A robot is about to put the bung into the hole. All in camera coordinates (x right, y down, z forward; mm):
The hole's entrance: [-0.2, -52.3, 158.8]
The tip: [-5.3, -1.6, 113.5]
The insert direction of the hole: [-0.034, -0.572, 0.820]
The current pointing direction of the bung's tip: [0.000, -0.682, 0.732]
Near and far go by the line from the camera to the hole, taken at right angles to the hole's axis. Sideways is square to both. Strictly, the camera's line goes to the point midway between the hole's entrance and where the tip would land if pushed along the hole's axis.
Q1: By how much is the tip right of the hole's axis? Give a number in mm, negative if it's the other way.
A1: -7.8

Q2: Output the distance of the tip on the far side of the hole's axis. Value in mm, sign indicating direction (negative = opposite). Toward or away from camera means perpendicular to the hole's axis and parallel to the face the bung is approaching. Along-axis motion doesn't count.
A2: 15.4

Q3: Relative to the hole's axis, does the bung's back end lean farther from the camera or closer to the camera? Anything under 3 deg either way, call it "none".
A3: Farther
